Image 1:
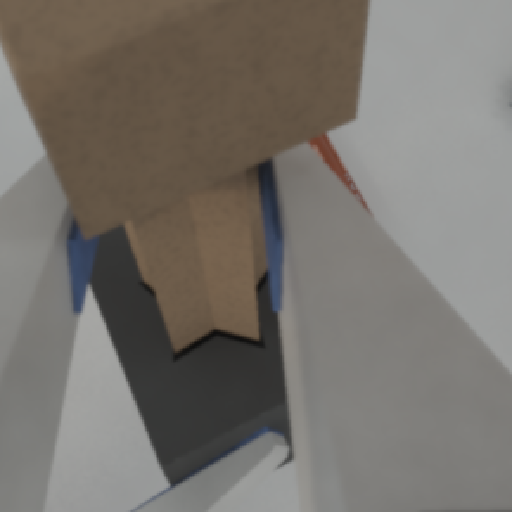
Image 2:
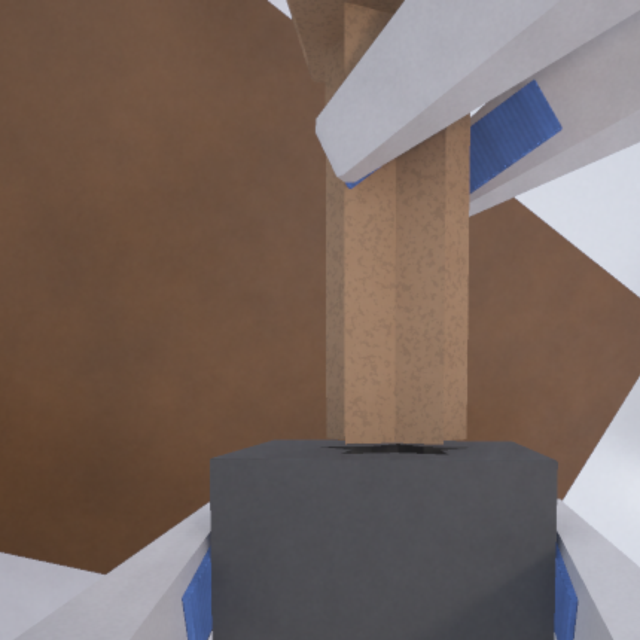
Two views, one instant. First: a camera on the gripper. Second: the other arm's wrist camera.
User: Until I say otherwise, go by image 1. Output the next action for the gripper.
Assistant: It's lined up and straight, so guide it straight in.
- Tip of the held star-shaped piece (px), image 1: (210, 290)
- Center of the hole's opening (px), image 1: (211, 294)
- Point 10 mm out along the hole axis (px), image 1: (208, 278)
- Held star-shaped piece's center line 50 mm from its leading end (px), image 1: (191, 193)
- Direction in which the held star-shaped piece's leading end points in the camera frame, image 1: [0.07, 0.62, 0.78]
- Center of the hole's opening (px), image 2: (396, 449)
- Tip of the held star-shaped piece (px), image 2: (395, 440)
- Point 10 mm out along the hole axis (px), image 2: (396, 405)
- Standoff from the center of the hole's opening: 2 mm
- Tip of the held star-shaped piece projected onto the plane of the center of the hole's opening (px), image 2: (395, 449)
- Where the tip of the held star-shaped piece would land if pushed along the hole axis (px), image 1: (211, 294)
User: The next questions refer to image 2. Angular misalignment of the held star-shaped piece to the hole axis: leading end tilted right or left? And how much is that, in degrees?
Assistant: 0°
